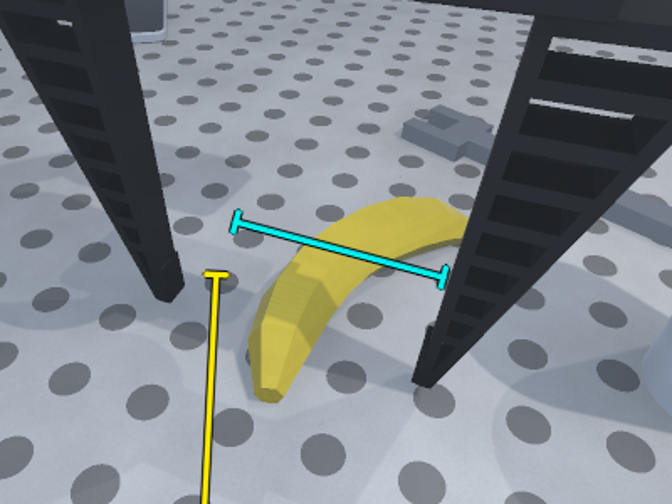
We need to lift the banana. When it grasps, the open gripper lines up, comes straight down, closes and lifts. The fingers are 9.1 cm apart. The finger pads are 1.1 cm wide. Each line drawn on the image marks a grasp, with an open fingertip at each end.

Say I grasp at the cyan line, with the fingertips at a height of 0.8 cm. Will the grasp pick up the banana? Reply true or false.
true
